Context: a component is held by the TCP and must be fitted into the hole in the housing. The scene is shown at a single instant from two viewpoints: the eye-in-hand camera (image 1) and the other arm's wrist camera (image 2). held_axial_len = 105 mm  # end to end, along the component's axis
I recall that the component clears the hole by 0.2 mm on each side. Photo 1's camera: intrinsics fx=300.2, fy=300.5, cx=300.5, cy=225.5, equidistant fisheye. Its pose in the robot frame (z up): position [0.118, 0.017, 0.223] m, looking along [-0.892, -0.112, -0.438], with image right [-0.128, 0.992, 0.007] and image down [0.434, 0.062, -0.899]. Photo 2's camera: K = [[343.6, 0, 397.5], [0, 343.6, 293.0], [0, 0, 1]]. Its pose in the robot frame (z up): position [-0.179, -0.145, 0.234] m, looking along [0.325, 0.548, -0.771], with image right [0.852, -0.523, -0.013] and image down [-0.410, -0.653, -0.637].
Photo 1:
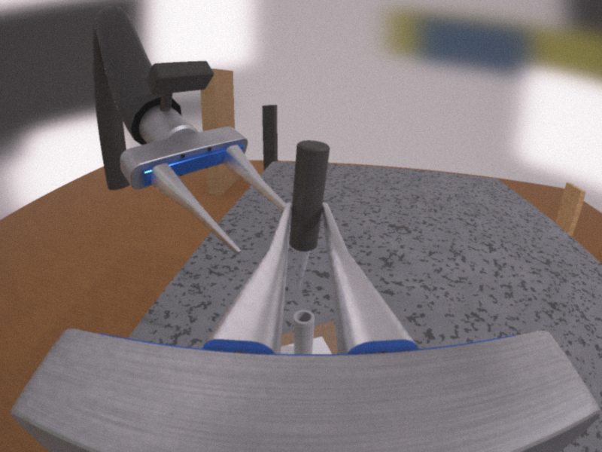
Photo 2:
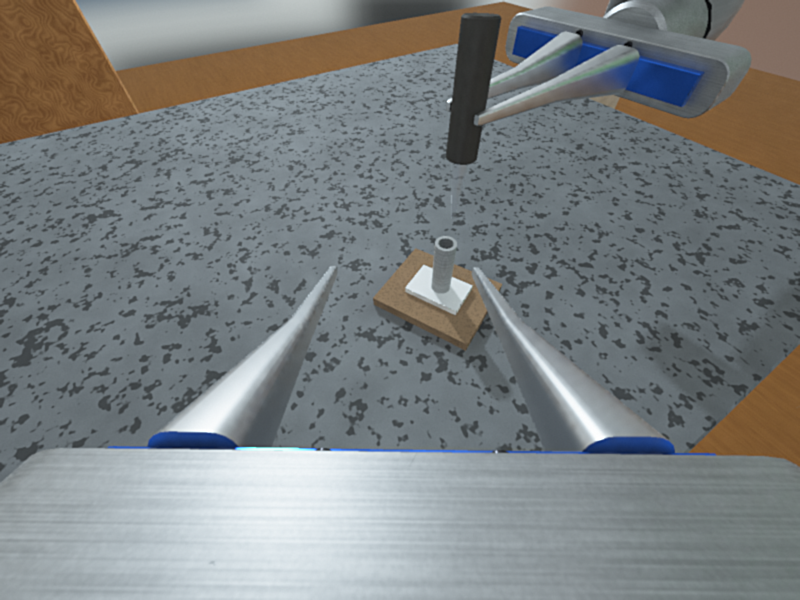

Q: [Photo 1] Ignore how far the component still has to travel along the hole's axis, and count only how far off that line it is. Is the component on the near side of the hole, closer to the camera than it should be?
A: No

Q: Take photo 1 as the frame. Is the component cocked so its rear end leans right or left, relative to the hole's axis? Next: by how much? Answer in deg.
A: right, 4°

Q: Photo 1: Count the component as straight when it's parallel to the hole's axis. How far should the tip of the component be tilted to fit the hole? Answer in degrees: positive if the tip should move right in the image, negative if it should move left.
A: +4°

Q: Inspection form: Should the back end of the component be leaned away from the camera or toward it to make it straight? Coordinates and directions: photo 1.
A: The back end should be leaned 6° away from the camera.

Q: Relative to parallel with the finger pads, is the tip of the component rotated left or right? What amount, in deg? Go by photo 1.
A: left, 4°

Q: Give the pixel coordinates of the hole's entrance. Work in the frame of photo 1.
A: (304, 316)

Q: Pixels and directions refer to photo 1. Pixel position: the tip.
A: (298, 288)

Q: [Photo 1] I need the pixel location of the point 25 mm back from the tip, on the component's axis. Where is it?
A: (301, 261)

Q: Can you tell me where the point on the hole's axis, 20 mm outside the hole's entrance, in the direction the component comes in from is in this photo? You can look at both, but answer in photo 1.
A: (304, 296)

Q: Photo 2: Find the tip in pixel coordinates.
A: (452, 218)

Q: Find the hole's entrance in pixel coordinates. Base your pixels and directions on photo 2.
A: (446, 243)

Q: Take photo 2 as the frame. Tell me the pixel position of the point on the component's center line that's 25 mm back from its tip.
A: (457, 182)

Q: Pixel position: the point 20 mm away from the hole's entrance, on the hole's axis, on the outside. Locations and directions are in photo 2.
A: (448, 221)

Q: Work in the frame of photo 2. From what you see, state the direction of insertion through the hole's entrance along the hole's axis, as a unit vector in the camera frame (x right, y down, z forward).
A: [0.01, 0.64, 0.77]

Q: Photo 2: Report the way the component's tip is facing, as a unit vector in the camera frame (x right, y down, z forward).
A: [-0.02, 0.73, 0.69]

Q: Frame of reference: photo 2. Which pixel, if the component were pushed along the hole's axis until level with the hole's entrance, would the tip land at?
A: (448, 247)

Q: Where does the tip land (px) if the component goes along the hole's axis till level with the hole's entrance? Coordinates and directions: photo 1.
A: (298, 315)

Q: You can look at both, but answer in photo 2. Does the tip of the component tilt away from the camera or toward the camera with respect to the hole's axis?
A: toward

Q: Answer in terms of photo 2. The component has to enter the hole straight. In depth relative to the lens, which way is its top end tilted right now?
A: Away from the lens
